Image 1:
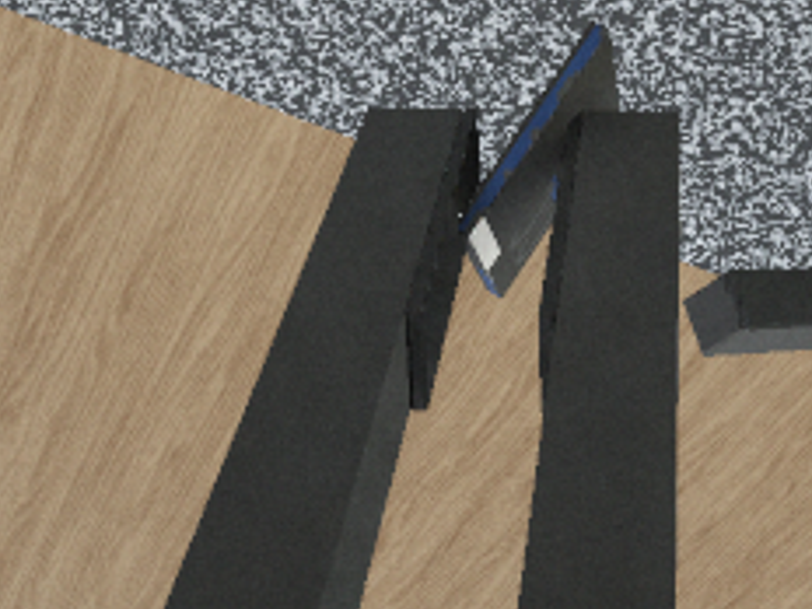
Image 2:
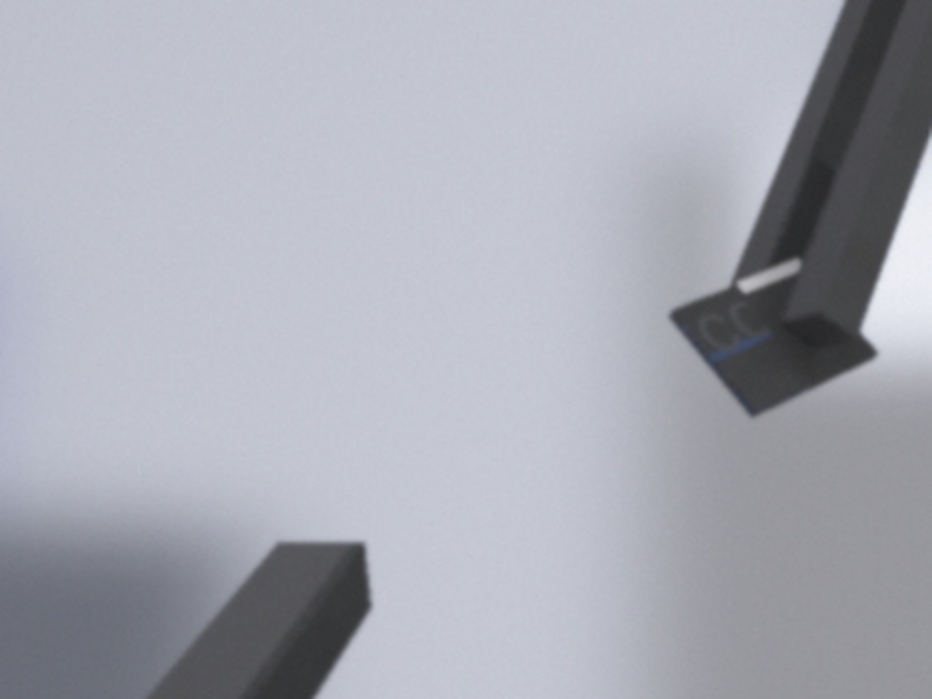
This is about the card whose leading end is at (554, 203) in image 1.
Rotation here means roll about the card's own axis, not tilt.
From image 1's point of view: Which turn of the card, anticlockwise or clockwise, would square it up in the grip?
Anticlockwise
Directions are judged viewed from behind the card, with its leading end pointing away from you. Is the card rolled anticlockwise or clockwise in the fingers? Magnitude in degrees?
Clockwise, 32°
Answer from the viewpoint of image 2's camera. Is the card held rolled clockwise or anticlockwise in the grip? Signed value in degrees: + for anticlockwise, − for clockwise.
32
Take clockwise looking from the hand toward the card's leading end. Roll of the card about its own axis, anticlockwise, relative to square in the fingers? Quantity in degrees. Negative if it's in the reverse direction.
-32
